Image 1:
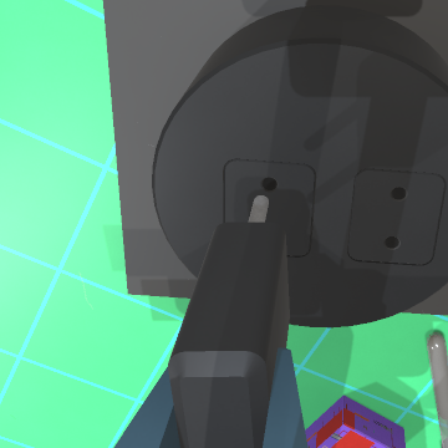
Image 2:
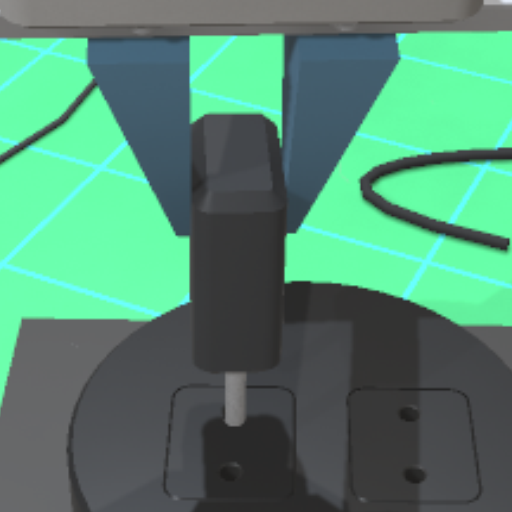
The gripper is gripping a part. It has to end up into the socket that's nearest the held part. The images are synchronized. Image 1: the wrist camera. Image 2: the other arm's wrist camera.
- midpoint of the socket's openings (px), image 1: (268, 210)
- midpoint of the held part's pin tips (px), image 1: (263, 228)
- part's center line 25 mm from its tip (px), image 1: (250, 288)
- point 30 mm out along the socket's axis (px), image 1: (253, 277)
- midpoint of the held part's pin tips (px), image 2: (232, 391)
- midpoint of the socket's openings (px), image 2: (231, 440)
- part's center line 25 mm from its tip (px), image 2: (234, 302)
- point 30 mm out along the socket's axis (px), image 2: (231, 338)
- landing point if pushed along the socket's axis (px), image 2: (232, 432)
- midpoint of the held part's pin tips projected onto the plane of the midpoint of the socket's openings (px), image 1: (269, 203)
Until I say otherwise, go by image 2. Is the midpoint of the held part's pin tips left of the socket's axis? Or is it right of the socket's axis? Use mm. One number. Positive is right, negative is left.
0
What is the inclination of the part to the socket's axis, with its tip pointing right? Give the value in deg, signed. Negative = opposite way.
-1
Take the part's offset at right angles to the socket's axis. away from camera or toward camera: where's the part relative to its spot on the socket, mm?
away from camera, 3 mm
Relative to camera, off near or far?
Far
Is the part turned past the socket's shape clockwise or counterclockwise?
counterclockwise
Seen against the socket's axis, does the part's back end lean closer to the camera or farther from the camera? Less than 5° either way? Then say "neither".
neither
